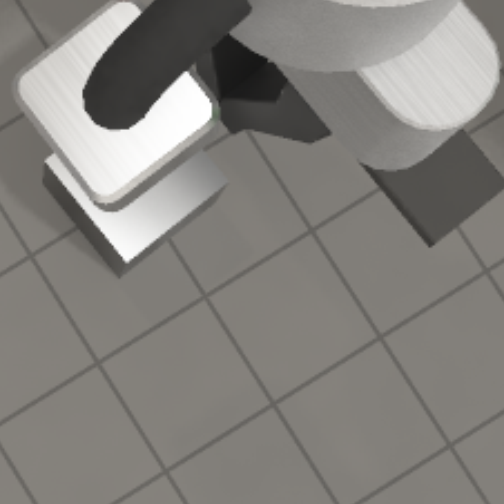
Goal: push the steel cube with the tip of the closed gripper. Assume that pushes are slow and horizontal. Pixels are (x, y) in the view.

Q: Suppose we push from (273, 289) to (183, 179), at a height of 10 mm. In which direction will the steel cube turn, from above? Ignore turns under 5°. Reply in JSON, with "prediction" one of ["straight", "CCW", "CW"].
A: {"prediction": "CCW"}

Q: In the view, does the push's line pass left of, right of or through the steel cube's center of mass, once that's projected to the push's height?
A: Right of it

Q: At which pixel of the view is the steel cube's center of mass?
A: (132, 182)

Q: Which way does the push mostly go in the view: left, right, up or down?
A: up
